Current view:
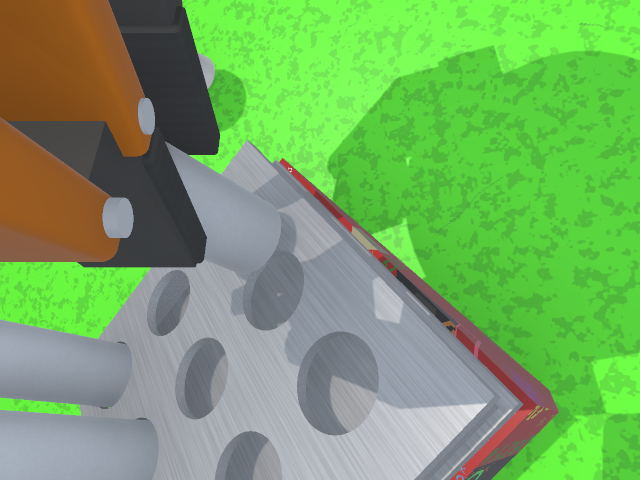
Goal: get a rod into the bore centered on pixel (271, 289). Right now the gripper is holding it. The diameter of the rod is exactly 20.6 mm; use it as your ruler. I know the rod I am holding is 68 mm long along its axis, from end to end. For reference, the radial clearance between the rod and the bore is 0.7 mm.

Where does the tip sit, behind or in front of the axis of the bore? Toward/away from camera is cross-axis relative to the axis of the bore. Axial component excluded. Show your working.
Tip at (252, 237), bore at (271, 289)
Gap along the axis ≈ 7.0 mm
Pushed straight in, it lands at (269, 245)
Its miss has a component of 19.8 px away from the viewer
Scale that way ≈ 2.48 px/mm
Offset = 19.8 / 2.48 = 8.0 mm
Answer: Behind
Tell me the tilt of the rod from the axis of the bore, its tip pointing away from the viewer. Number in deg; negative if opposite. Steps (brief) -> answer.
If it were straight, the rod would be seen about 51° from end-on
It's seen about 50° from end-on
Its rear end leans 51 - 50 = 1° toward the viewer, so its tip points away from the viewer
Answer: 1
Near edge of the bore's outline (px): (299, 302)
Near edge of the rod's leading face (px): (276, 246)
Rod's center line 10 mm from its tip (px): (224, 223)
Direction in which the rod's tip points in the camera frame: [0.59, 0.34, 0.73]
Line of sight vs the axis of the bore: 46°
